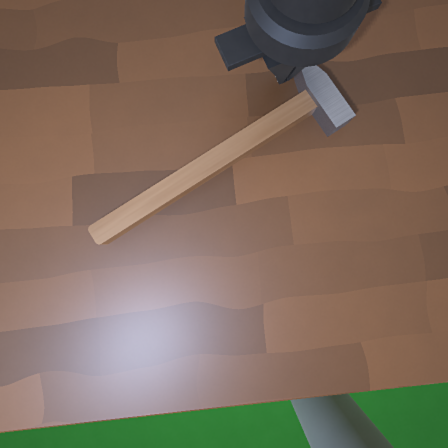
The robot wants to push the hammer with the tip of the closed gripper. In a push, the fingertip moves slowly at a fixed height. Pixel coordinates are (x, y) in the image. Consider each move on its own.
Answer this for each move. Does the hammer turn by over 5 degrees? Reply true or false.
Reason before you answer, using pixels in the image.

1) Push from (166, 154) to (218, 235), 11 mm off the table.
Center of mass: (302, 108)
Looking along the push, its line passes 123 mm right of the center of mass.
Pushing on the right turns it counterclockwise.
Answer: true

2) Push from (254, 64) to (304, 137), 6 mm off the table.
Center of mass: (302, 108)
Looking along the push, its line passes 12 mm right of the center of mass.
Pushing on the right turns it counterclockwise.
Answer: true

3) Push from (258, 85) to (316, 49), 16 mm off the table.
Center of mass: (302, 108)
Looking along the push, its line passes 36 mm left of the center of mass.
Pushing on the left turns it clockwise.
Answer: true
